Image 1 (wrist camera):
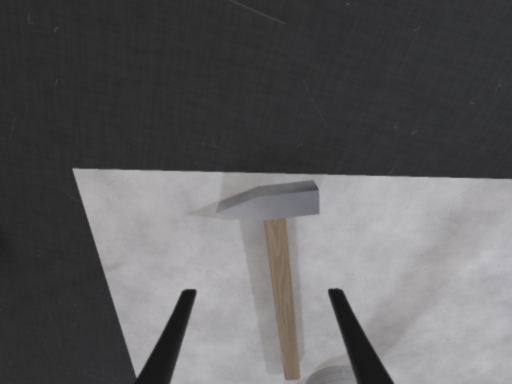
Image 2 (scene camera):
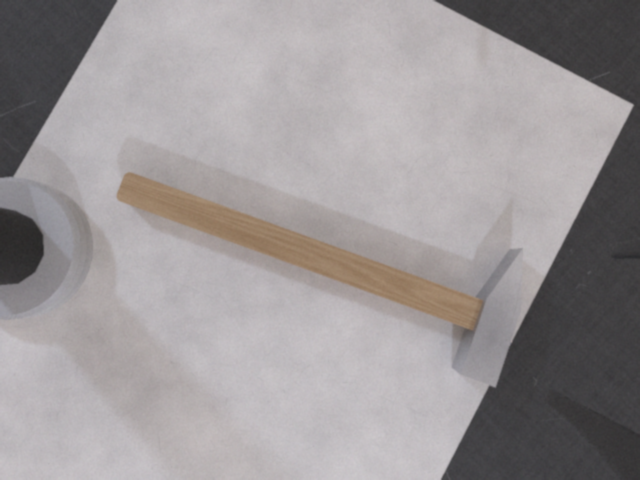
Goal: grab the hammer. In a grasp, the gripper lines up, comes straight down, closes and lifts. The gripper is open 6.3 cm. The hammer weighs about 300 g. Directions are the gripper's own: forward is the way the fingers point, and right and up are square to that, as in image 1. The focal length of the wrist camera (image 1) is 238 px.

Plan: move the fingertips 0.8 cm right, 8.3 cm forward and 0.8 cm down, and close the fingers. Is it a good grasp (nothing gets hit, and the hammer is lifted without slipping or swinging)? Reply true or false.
false

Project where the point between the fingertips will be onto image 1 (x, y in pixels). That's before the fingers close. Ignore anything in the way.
[271, 218]

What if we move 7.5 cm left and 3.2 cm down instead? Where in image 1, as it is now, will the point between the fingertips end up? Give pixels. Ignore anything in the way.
[124, 335]

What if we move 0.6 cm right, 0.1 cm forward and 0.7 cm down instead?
[273, 299]
